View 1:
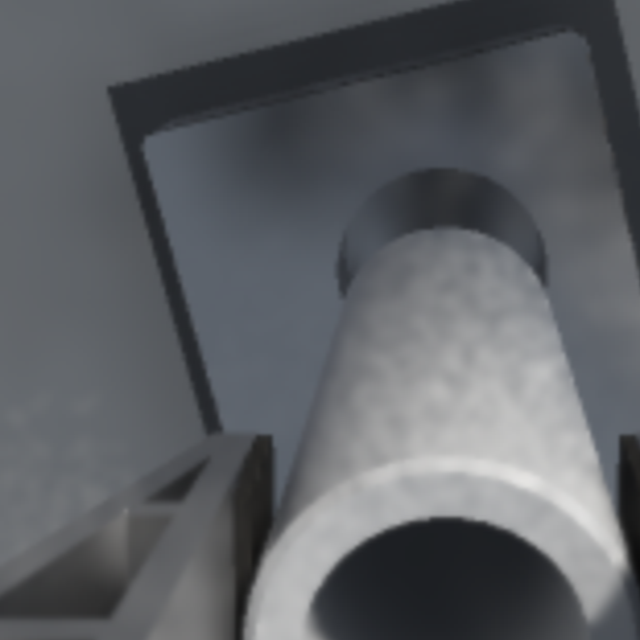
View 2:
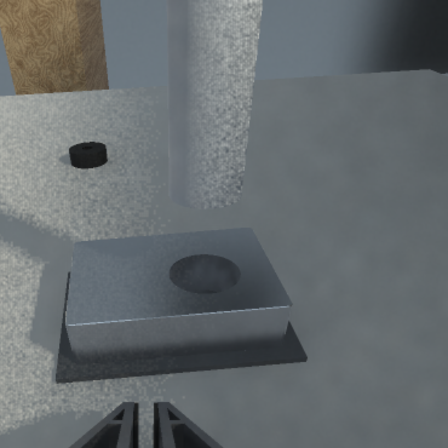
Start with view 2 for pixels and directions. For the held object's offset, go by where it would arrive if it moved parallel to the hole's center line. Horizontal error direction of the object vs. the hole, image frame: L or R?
L
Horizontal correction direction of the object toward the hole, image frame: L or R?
R
